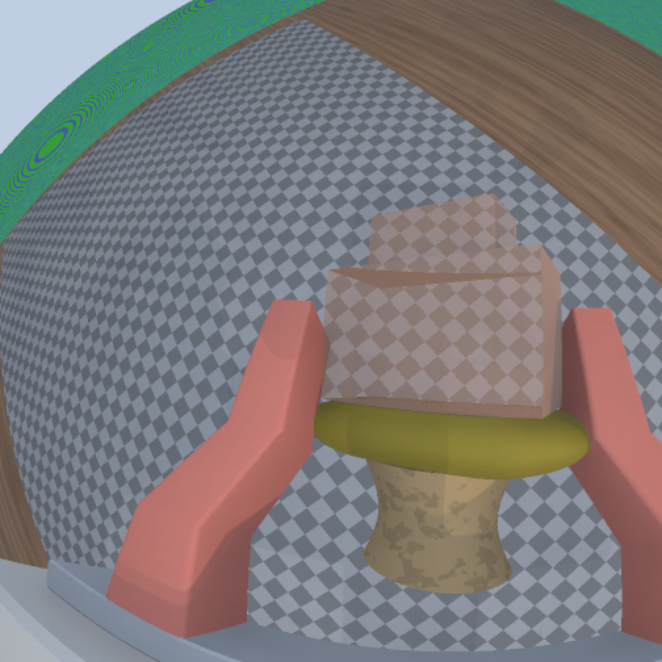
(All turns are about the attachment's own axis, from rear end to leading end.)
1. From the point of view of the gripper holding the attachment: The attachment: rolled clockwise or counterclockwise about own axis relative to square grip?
Counterclockwise
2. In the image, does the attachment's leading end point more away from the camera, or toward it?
Away
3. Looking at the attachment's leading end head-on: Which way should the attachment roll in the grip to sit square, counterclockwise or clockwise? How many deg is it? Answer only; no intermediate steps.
27.0° counterclockwise
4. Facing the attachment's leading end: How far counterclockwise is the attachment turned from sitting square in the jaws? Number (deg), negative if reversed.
-27.0
